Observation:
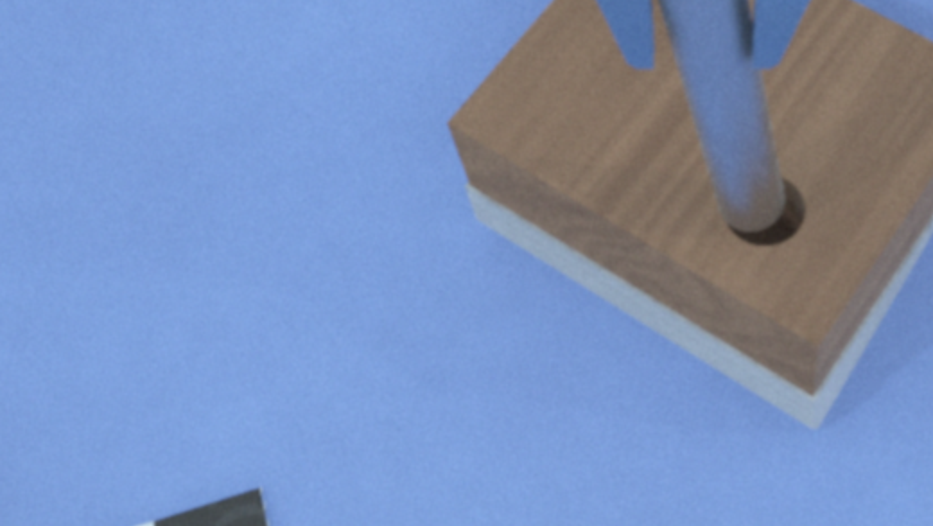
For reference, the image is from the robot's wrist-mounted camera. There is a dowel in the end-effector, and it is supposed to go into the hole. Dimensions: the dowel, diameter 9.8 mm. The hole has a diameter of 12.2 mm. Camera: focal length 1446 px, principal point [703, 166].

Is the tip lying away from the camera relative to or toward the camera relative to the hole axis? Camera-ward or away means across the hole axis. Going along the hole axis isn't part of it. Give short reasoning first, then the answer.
Tip at [751, 200], hole at [764, 209]
Gap along the axis ≈ 5.1 mm
Pushed straight in, it lands at [751, 216]
Its miss has a component of 6.7 px toward the camera
Scale that way ≈ 5.97 px/mm
Offset = 6.7 / 5.97 = 1.1 mm
Answer: toward

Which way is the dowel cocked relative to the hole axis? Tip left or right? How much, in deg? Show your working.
Tip at [751, 200]
50 mm back along its center line: [710, 29]
If it were straight, that would be at [751, 3]
The difference has a component of 39.8 px left
At about 8.64 px/mm, that's 39.8 / 8.64 = 4.6 mm
Its tail end leans asin(4.6 / 50) = 5° that way, so its tip points right
Answer: right, 5°

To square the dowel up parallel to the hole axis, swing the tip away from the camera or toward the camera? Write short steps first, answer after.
Tip at [751, 200]
50 mm back along its center line: [710, 29]
If it were straight, that would be at [751, 3]
The difference has a component of 24.6 px toward the camera
At about 7.16 px/mm, that's 24.6 / 7.16 = 3.4 mm
Its tail end leans asin(3.4 / 50) = 4° that way, so its tip points away from the camera
Answer: toward
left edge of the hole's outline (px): [723, 209]
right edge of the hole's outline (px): [805, 209]
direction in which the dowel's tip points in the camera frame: [0.12, 0.42, 0.90]
